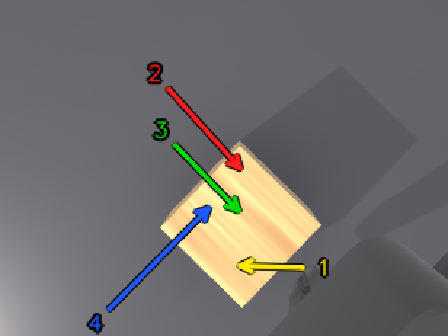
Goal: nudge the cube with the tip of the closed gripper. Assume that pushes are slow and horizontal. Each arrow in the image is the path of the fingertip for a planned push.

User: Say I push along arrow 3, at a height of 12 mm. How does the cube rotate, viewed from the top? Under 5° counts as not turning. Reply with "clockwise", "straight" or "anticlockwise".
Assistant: straight
